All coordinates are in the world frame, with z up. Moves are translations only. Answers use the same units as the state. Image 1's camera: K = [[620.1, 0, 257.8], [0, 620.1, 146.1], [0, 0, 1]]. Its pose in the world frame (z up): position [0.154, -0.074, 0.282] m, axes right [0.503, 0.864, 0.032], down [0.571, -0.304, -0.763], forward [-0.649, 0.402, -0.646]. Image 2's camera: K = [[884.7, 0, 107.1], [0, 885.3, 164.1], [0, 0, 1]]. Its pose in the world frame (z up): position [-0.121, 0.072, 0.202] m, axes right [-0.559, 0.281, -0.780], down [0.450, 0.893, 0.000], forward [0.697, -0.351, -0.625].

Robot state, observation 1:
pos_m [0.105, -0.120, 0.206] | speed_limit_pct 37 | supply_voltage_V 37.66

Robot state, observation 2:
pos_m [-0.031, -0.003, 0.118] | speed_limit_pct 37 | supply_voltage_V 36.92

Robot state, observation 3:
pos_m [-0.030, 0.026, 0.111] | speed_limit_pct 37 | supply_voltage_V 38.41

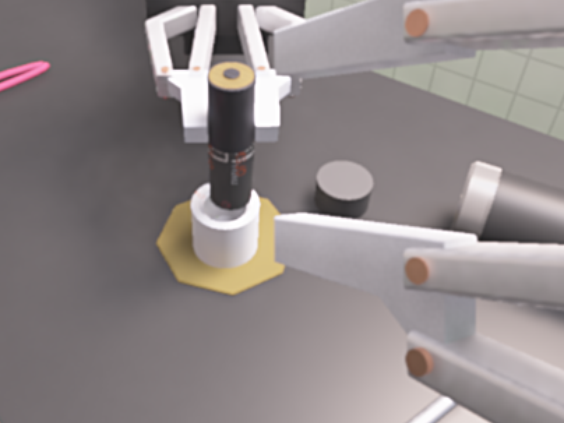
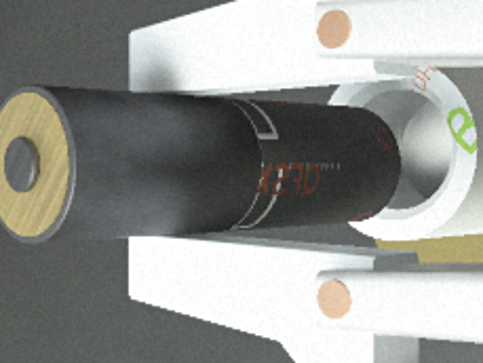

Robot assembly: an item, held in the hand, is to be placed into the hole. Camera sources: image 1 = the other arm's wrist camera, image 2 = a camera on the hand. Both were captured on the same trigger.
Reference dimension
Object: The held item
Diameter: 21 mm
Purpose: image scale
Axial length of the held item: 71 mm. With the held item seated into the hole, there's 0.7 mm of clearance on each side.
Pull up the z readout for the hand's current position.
0.111
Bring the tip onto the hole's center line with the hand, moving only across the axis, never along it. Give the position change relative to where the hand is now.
[-0.004, -0.001, 0.000]
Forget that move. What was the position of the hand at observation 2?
[-0.031, -0.003, 0.118]
